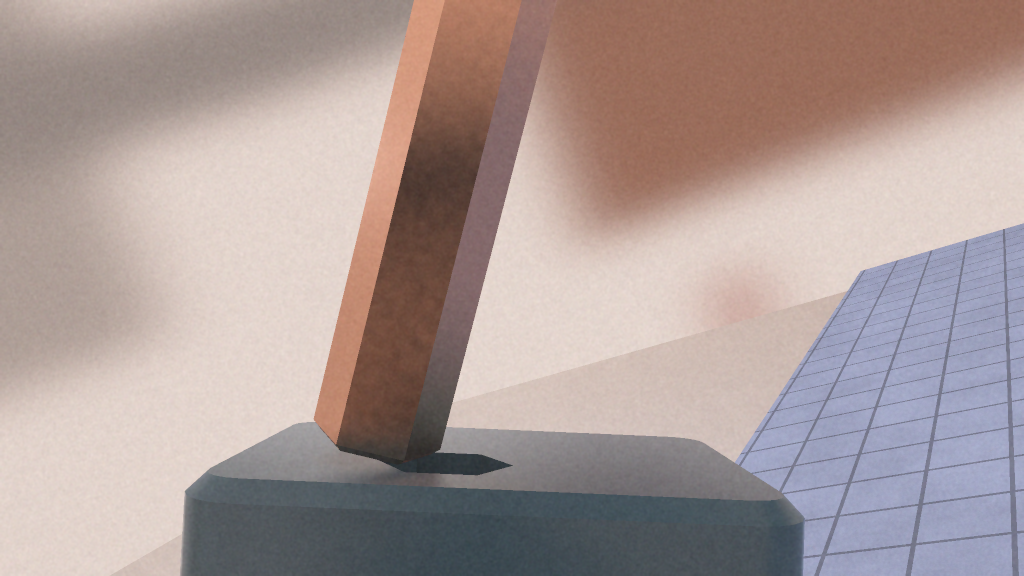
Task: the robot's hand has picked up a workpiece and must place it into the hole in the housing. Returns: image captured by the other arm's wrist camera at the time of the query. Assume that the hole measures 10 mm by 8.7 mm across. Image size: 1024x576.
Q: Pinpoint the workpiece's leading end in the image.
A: x=375, y=441
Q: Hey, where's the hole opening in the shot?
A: x=445, y=462
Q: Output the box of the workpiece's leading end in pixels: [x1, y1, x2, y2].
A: [322, 422, 426, 463]
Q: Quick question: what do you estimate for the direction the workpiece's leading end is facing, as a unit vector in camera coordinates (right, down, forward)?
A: [-0.25, 0.96, 0.12]
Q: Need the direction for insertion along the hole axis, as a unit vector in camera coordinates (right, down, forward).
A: [-0.04, 1.00, -0.03]
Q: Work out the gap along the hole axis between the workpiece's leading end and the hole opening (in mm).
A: 1.2
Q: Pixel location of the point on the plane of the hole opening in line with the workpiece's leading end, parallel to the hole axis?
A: x=374, y=457
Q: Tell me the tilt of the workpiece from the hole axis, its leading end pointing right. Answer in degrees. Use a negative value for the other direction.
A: -11.1
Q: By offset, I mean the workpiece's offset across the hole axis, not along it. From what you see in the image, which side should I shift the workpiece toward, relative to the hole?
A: The right
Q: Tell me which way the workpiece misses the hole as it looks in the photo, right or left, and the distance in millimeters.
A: Left, 5.2 millimeters
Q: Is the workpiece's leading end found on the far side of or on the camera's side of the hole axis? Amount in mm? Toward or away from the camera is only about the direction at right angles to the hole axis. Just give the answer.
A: 1.5 mm to the far side
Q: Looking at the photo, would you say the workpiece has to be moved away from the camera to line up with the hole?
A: No
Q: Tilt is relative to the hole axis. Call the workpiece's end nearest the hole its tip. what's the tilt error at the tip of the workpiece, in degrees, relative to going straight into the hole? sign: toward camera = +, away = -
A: -10.1°
